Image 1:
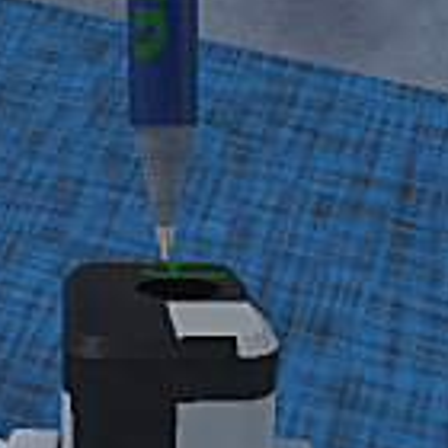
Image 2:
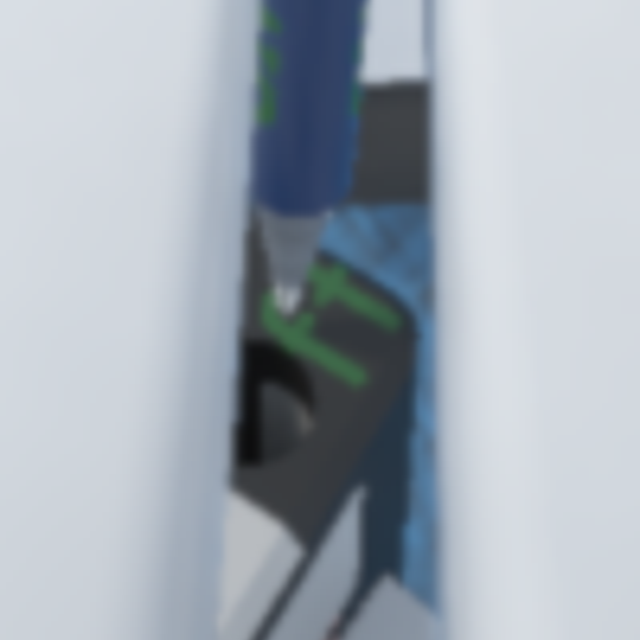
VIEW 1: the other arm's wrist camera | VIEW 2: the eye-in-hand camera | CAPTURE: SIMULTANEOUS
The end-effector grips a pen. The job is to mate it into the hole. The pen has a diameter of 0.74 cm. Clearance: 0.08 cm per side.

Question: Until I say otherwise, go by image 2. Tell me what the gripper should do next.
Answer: Swing the pen's back end 3 degrees left and 7 degrees toward the camera, pivoting on its leading end. Shift the pen 2 mm left and 5 mm toward the camera. Then slide it straight in.
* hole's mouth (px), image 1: [178, 288]
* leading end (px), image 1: [165, 258]
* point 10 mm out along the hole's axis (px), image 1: [181, 192]
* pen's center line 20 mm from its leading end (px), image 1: [163, 66]
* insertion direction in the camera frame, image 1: [-0.02, 0.94, 0.33]
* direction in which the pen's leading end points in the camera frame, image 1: [0.02, 0.98, 0.21]
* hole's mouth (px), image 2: [251, 400]
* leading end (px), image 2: [285, 310]
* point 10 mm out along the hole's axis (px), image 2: [250, 319]
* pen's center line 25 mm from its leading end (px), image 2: [307, 54]
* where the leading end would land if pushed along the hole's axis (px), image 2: [285, 325]
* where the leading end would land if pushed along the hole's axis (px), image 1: [165, 274]

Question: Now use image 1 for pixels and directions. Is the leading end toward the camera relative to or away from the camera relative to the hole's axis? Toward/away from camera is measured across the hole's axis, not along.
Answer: away

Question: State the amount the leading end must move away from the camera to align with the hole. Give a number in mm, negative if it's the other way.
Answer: -6
